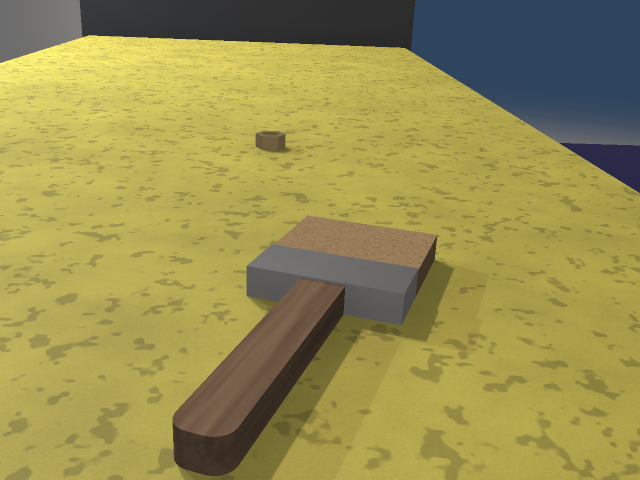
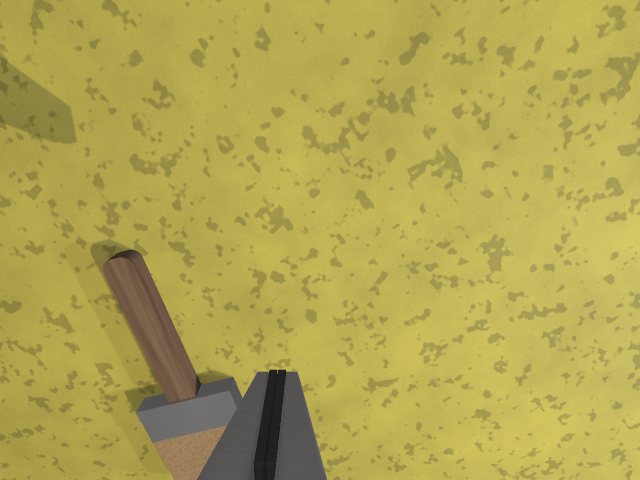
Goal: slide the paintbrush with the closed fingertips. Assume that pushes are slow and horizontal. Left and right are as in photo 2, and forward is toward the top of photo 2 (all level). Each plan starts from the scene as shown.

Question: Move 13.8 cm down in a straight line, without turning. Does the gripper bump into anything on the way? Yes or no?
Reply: Yes

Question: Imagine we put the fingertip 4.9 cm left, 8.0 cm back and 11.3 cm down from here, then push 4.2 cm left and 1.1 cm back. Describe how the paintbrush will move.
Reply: It slides, and turns counterclockwise by about 20° (seen from above).

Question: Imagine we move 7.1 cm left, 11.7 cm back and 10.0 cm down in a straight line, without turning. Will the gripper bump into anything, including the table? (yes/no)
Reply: no

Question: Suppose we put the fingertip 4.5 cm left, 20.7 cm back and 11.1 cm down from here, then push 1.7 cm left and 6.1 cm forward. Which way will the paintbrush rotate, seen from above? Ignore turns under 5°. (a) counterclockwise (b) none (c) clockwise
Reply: b

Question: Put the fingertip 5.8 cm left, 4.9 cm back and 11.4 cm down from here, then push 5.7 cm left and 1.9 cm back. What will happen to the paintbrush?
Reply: It slides, and turns counterclockwise by about 35° (seen from above).

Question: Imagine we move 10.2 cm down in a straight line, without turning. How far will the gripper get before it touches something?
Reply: All the way

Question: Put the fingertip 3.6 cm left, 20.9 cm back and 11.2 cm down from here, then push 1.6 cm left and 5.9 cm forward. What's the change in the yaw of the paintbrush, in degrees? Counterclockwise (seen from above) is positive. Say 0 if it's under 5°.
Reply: 0

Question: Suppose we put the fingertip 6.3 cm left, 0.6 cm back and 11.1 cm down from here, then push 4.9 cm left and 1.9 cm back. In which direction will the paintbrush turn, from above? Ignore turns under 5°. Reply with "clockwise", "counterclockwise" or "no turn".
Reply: counterclockwise

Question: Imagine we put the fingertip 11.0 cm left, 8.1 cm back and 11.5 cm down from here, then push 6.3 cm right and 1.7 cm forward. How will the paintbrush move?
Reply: It slides, and turns clockwise by about 35° (seen from above).

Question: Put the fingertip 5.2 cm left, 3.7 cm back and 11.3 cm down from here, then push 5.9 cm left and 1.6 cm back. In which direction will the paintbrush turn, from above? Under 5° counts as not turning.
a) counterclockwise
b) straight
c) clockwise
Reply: a

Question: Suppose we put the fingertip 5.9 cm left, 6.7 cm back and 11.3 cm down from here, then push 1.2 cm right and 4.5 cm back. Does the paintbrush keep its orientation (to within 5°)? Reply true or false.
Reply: false
